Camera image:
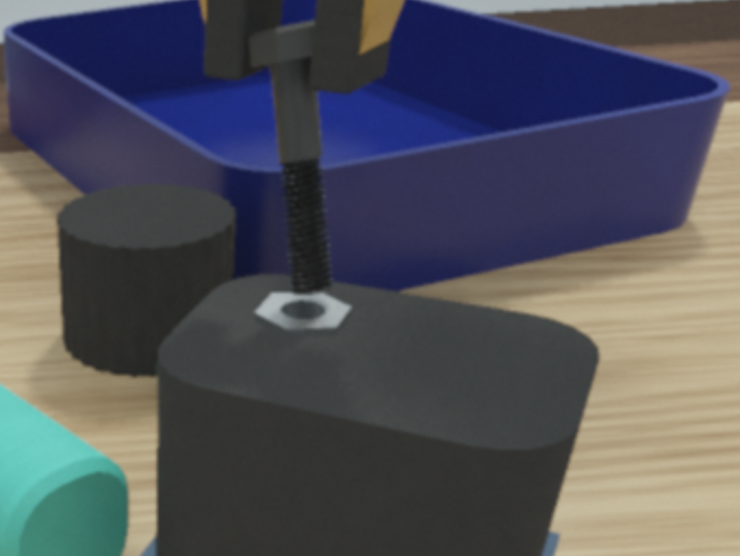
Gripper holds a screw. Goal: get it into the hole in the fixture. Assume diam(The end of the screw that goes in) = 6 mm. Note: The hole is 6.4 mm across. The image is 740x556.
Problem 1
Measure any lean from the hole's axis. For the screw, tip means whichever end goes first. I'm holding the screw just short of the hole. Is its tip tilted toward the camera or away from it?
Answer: Toward the camera.
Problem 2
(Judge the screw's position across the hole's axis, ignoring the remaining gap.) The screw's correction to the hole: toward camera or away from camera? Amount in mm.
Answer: Toward camera, 2.4 mm.
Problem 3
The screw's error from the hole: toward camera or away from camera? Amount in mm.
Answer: Away from camera, 2.4 mm.
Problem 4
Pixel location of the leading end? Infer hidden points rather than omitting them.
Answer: (312, 291)
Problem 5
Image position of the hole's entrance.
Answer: (302, 309)
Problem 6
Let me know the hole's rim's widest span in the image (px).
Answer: 46
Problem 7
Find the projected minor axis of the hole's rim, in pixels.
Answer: 19
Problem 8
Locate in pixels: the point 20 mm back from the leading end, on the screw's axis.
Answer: (299, 145)
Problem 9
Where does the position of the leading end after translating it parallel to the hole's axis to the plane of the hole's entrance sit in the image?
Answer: (310, 302)
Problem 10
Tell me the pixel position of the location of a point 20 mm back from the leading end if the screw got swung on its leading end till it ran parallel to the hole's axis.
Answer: (327, 150)
